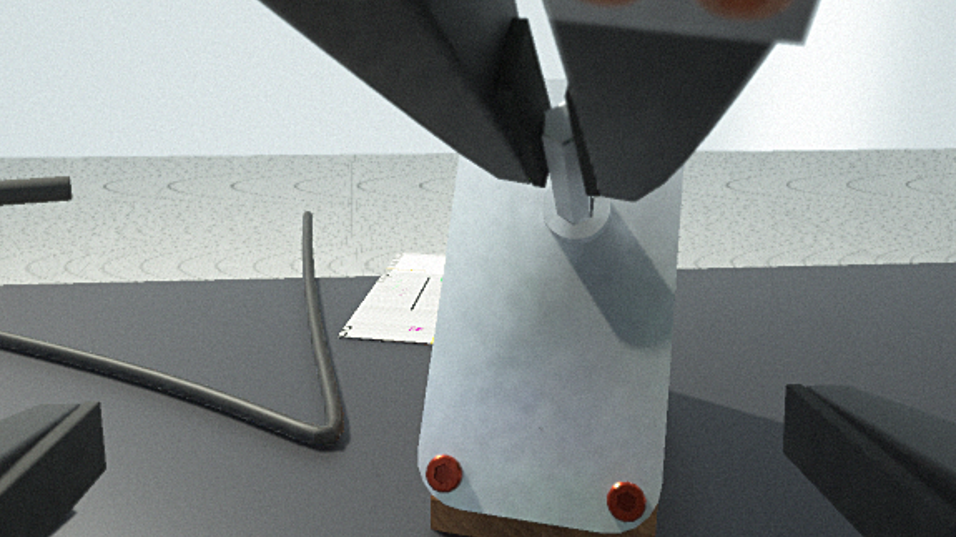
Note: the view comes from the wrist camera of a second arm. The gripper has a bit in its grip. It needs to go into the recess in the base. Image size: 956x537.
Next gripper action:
Turn the bit 4 degrees clockwise, as seen from its back end. Move the bit 1.4 mm to the far side. Then slide it straight in.
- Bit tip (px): [573, 206]
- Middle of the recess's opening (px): [575, 206]
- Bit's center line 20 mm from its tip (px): [568, 167]
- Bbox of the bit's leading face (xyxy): [557, 189, 590, 222]
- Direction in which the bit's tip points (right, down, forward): [0.19, 0.27, 0.94]
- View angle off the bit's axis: 17 degrees
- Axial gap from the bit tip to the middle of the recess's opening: 4.7 mm
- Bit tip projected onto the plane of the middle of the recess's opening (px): [575, 213]
